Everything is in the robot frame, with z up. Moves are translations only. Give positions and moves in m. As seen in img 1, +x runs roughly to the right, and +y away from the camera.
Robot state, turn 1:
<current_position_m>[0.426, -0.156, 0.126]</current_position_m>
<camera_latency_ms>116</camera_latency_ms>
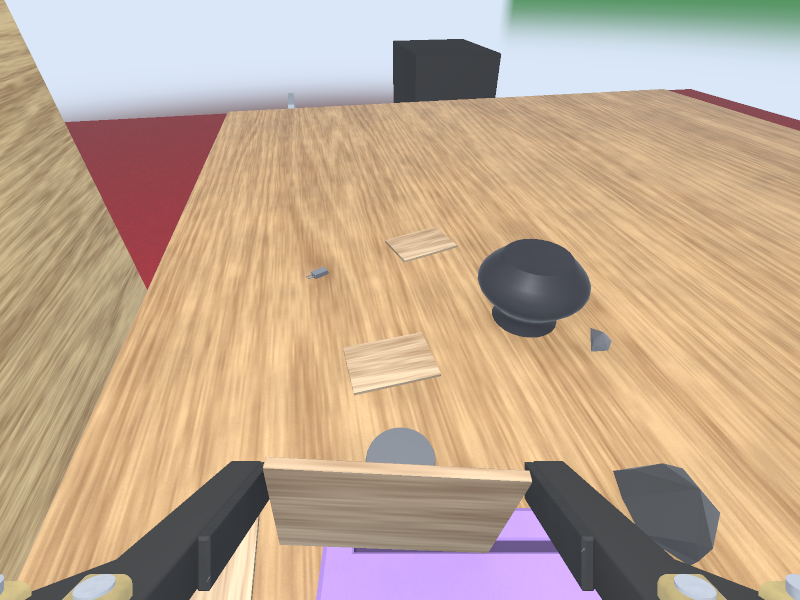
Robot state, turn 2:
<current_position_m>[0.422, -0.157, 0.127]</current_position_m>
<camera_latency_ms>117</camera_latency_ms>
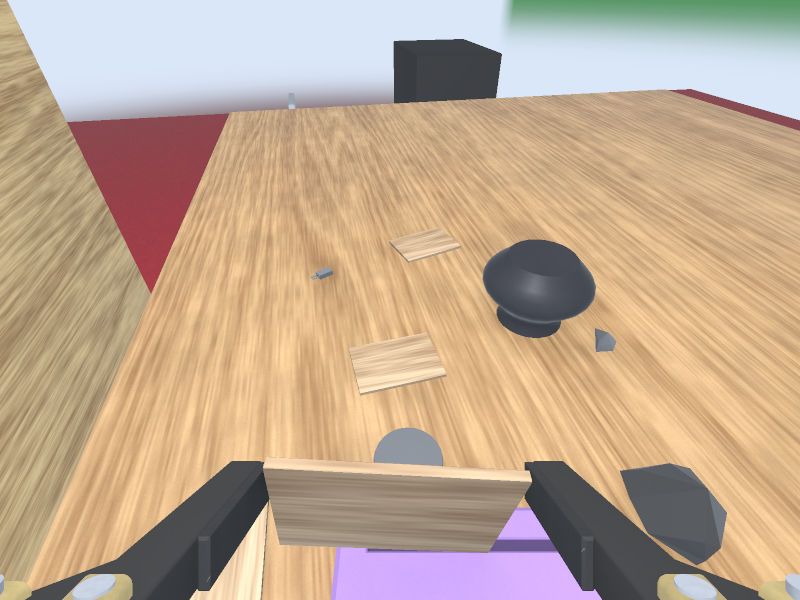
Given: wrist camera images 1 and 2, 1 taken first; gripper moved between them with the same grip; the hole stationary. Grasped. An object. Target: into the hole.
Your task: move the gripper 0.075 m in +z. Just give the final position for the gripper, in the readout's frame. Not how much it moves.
[0.422, -0.157, 0.202]
